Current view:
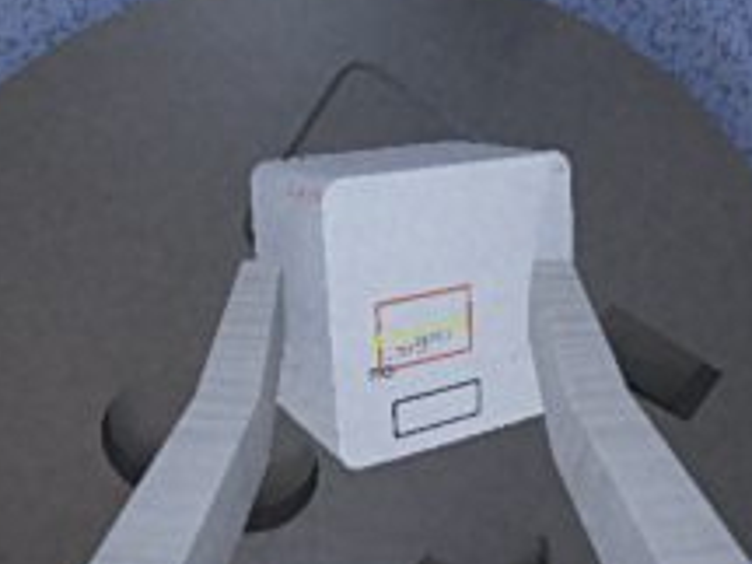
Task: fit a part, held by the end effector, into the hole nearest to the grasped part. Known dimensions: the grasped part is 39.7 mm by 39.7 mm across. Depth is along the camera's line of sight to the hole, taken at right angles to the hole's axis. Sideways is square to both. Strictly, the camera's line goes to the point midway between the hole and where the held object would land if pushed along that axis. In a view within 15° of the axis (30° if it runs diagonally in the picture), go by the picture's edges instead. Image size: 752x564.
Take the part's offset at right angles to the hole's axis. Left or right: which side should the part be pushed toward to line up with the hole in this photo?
right
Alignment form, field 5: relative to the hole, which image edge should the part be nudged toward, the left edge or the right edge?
Right edge
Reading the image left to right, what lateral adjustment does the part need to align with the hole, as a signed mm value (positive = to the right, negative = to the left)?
+7.3 mm
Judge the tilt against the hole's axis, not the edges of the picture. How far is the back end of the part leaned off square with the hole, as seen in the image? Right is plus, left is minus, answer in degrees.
21°
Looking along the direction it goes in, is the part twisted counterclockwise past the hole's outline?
Yes.
